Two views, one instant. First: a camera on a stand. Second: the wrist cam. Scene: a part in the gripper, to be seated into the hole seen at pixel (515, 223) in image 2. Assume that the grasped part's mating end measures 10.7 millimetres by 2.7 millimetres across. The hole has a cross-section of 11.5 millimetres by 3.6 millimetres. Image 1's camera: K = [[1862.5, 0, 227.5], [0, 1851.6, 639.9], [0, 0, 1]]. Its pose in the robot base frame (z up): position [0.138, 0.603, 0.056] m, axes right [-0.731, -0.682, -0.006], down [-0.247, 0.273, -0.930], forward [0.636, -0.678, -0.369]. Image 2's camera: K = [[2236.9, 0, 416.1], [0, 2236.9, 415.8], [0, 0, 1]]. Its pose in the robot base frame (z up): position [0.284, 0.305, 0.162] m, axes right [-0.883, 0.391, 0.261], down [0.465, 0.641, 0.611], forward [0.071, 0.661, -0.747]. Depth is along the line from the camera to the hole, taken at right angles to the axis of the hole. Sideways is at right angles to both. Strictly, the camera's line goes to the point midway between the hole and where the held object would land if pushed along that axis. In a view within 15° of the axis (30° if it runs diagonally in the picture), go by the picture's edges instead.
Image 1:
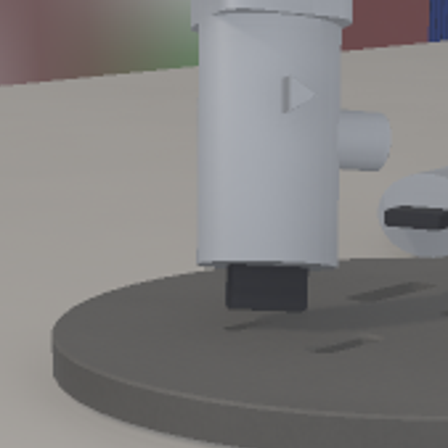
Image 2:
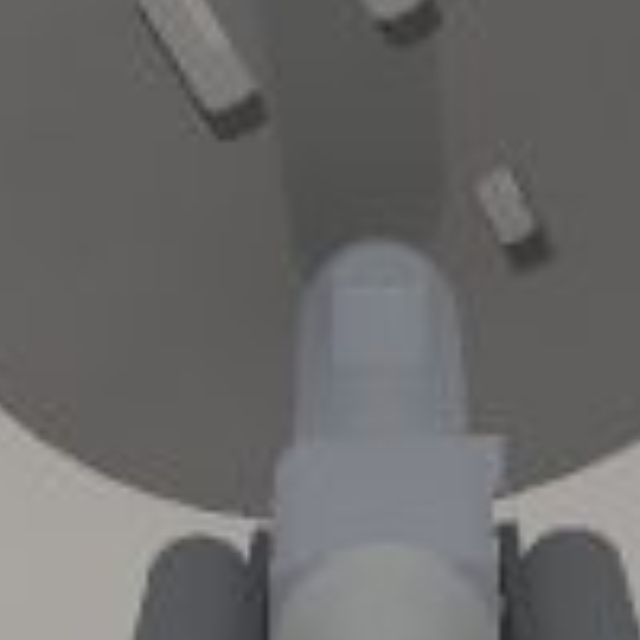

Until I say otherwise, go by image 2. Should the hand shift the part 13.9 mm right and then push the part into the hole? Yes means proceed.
No. Swing the part's back end 10.2 deg right and 11.6 deg farther from the camera, pivoting on its tip. Roll it 24.9 deg counterclockwise, as seen from its back end. Then make that move, and guide it straight in.
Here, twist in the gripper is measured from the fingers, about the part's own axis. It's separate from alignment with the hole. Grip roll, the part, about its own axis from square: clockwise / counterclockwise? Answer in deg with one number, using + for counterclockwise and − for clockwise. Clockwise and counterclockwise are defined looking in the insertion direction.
-0.6
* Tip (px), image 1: (266, 310)
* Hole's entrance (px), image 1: (345, 343)
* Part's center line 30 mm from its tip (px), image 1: (269, 70)
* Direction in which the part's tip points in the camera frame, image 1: [-0.01, 0.99, 0.11]
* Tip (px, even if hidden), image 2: (378, 302)
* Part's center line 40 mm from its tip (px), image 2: (383, 573)
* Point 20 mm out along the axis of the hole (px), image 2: (586, 356)
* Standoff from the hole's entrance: 2.1 mm
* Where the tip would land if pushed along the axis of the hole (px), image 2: (372, 289)
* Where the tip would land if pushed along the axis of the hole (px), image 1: (266, 326)
